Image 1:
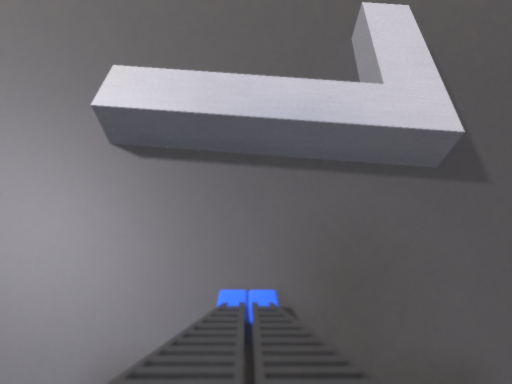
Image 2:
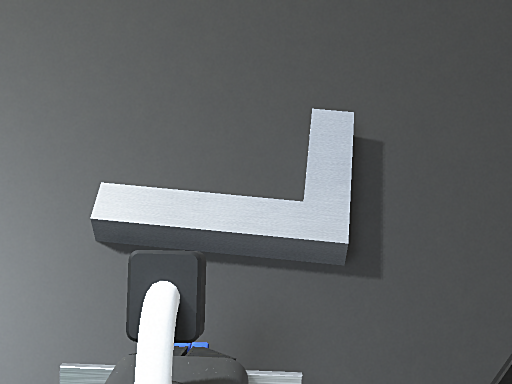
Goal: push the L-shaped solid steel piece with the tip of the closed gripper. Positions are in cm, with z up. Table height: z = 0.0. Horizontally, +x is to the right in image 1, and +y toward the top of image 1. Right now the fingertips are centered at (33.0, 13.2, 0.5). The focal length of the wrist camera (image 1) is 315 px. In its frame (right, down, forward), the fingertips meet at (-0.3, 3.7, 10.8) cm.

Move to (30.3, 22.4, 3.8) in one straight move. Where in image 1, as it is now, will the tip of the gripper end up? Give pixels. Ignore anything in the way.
(187, 54)

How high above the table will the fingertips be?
3.8 cm

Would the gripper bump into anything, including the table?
No.
